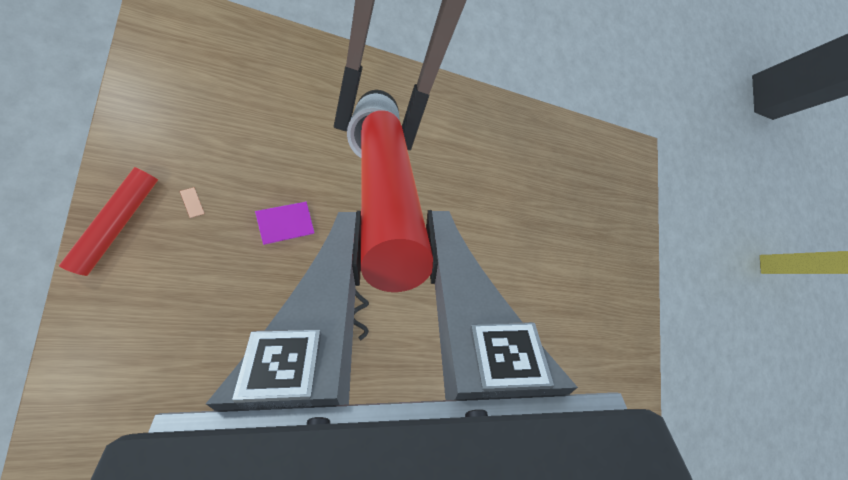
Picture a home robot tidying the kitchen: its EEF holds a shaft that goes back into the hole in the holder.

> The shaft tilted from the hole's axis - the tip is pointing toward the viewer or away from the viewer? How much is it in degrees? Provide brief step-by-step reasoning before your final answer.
Tip at (382, 130)
50 mm back along its center line: (386, 170)
If it were straight, that would be at (379, 158)
The difference has a component of 10.7 px away from the viewer
At about 2.03 px/mm, that's 10.7 / 2.03 = 5.3 mm
Its back end leans asin(5.3 / 50) = 6° that way, so its tip points toward the viewer
Answer: toward, 6°

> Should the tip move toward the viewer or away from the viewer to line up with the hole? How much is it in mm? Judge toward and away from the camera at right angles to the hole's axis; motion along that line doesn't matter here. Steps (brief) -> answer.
Tip at (382, 130), hole at (374, 136)
Gap along the axis ≈ 4.1 mm
Pushed straight in, it lands at (382, 128)
Its miss has a component of 8.4 px toward the viewer
Scale that way ≈ 1.66 px/mm
Offset = 8.4 / 1.66 = 5.1 mm
Answer: away, 5.1 mm

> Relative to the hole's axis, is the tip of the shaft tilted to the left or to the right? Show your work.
Tip at (382, 130)
50 mm back along its center line: (386, 170)
If it were straight, that would be at (379, 158)
The difference has a component of 8.0 px to the right
At about 2.13 px/mm, that's 8.0 / 2.13 = 3.8 mm
Its back end leans asin(3.8 / 50) = 4° that way, so its tip points to the left
Answer: left

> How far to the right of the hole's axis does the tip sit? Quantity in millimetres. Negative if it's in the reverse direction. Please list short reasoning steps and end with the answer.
Tip at (382, 130), hole at (374, 136)
Gap along the axis ≈ 4.1 mm
Pushed straight in, it lands at (382, 128)
Its miss has a component of 7.1 px to the right
Scale that way ≈ 1.67 px/mm
Offset = 7.1 / 1.67 = 4.3 mm
Answer: 4.3

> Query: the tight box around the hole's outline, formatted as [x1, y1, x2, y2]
[353, 115, 394, 155]

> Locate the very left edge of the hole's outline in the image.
(353, 133)

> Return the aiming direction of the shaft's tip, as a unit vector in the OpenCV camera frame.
[-0.12, -0.61, 0.78]

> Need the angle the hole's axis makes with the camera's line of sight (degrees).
16°

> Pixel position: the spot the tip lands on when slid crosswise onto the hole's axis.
(374, 138)
